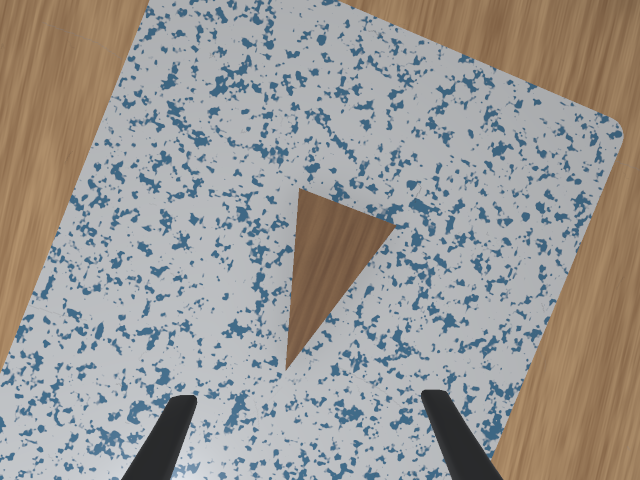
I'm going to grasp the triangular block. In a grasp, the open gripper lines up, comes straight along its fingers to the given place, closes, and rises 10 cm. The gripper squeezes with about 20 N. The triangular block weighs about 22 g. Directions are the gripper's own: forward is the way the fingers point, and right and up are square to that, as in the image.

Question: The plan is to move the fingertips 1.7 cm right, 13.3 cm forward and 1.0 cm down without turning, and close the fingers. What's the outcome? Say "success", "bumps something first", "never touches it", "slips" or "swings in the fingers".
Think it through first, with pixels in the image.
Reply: Open fingertips: (288, 260) and (387, 259)
Their height above the table: 0.6 cm
Way in: clear.
The fingers overlap it by 0.9 cm from their tips.
Width at the pads: 4.1 cm
Once gripped, the pads press on it about 20° from head-on.
Weight: about 22 g
Center of mass: (326, 260)
The pads can hold that.
Answer: success

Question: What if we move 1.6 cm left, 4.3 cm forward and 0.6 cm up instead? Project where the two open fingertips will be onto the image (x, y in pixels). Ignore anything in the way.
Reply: (179, 303) and (342, 300)

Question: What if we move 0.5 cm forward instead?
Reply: (201, 387) and (416, 383)
